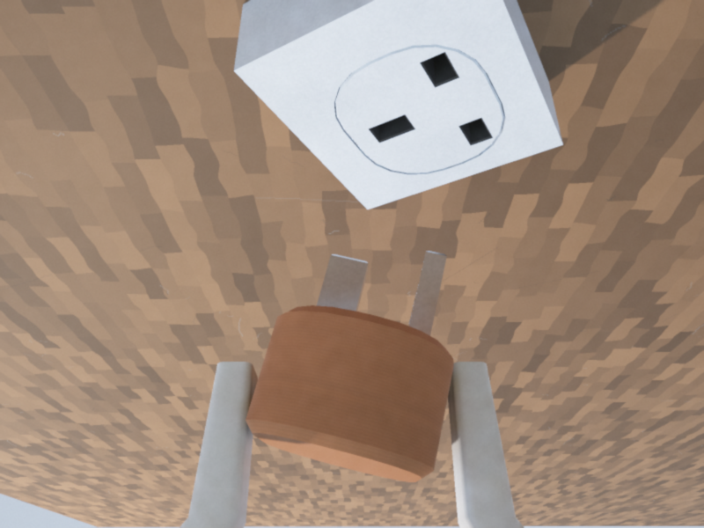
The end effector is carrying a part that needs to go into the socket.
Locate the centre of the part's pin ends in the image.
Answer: (384, 268)

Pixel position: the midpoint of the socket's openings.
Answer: (420, 117)

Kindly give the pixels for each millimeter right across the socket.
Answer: 4.3

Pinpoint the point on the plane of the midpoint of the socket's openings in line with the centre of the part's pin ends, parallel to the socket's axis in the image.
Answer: (380, 134)

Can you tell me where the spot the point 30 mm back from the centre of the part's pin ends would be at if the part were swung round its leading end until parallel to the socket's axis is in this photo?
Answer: (389, 408)

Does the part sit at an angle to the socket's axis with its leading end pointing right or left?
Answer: right

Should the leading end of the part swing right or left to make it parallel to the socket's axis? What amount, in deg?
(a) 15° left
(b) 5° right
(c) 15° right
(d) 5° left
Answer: a

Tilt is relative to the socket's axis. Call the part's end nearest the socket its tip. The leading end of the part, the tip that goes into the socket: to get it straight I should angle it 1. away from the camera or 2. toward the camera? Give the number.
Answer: 1

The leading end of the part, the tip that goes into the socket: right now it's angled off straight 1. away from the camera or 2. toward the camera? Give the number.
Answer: 2

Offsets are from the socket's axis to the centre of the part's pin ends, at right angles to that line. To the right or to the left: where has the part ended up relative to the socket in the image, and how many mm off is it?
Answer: To the left, 9.6 mm

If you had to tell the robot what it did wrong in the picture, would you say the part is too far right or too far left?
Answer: I'd say it's too far left.

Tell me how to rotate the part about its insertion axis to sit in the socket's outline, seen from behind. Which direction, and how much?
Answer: Counterclockwise, 30 degrees

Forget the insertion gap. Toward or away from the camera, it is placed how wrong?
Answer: Too far away from the camera
